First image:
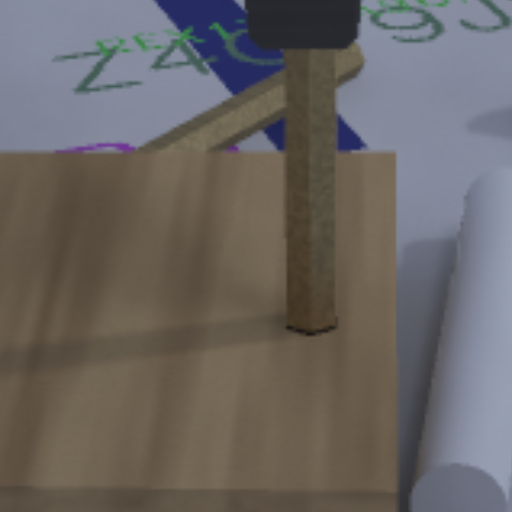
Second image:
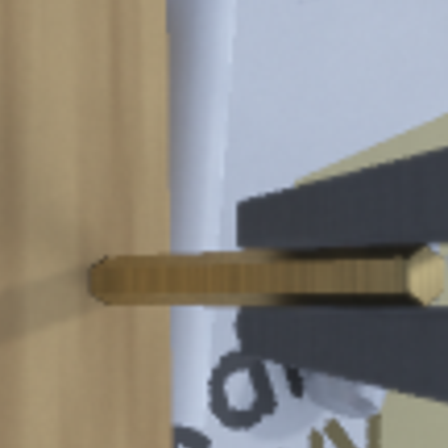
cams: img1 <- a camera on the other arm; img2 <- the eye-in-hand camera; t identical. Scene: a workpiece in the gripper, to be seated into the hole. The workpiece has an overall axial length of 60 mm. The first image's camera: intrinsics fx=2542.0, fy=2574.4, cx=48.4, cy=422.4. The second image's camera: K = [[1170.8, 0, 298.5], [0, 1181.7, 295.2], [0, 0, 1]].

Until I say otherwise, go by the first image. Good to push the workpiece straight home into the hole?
Yes. It's lined up and straight, so slide it straight in.
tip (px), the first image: (311, 321)
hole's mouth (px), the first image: (311, 322)
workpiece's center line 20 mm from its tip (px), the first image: (310, 163)
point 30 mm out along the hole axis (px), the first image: (310, 82)
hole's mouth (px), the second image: (108, 280)
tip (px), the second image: (108, 281)
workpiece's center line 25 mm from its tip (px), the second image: (215, 279)
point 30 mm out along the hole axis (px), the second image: (239, 279)
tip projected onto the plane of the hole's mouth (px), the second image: (108, 281)
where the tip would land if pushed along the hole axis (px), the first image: (311, 322)

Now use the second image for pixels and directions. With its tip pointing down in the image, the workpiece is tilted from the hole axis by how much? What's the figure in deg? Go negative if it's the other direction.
0
